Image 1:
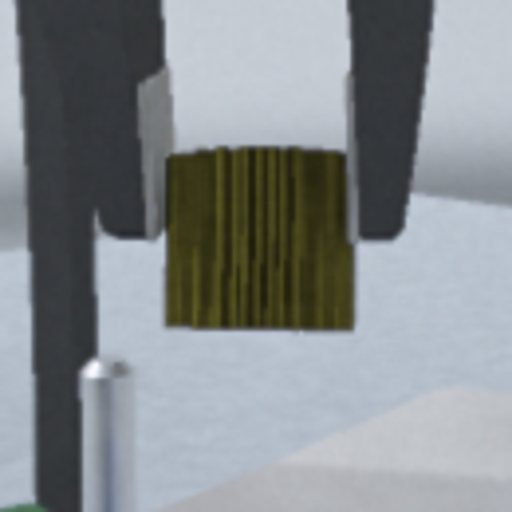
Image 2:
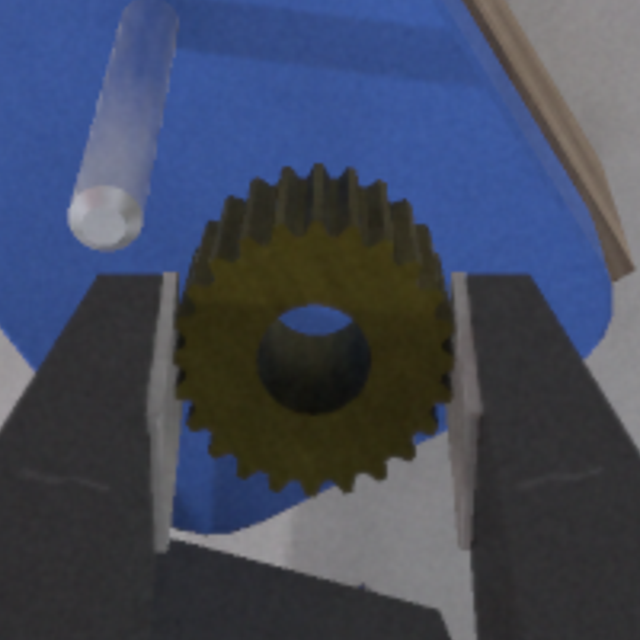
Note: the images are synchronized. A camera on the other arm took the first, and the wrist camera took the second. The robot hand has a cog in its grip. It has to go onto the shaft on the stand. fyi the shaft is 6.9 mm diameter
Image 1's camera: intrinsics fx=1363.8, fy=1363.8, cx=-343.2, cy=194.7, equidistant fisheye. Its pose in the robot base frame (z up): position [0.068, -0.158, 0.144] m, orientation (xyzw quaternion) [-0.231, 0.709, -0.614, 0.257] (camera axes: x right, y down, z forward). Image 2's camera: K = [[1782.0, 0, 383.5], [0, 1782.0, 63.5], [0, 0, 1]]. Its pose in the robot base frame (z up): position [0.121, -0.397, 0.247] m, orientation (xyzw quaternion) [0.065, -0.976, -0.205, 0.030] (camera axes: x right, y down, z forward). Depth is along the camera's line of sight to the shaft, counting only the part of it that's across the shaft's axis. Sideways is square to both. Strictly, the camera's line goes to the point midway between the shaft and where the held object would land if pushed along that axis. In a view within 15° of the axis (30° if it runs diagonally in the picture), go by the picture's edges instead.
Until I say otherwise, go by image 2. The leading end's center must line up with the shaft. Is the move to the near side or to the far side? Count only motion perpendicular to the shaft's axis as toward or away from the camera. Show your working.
Image 2: leading end at (316, 286), shaft at (103, 226)
Image 1: leading end at (259, 330), shaft at (108, 359)
Let g be the gap along the axis, d the offset away from image 2's camera, and s the offset to the right in image 2
s ≈ 20.0 mm
In image 2 it looks 1.4 mm out along the axis: 0.5 g + 0.86 d - 0.1 s = 1.4
In image 1 it looks 2.8 mm out along the axis: 0.97 g - 0.23 d - 0.09 s = 2.8
Solving: g = 5.0 mm, d = 1.1 mm
Final answer: near side

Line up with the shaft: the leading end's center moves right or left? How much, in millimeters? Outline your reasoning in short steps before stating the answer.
Leading end at (316, 286), shaft at (103, 226)
Gap along the axis ≈ 5.1 mm
Pushed straight on, it lands at (316, 258)
Its miss has a component of 215.1 px right
Scale that way ≈ 10.73 px/mm
Offset = 215.1 / 10.73 = 20.0 mm
Final answer: left, 20.0 mm

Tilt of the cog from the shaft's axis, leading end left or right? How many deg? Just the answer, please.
right, 2°

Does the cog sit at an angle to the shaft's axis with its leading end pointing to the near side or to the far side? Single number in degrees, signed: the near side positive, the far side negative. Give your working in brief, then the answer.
If it were straight, the cog would be seen about 31° from end-on
It's seen about 17° from end-on
Its back end leans 31 - 17 = 14° to the near side, so its leading end points to the far side
Final answer: -14
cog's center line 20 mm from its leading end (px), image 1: (261, 160)
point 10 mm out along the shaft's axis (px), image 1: (106, 281)
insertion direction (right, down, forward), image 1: [0.08, 0.99, 0.11]
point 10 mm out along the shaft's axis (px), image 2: (91, 281)
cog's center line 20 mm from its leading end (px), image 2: (314, 359)
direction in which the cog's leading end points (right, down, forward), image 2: [-0.03, -0.17, 0.98]
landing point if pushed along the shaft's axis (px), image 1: (258, 372)
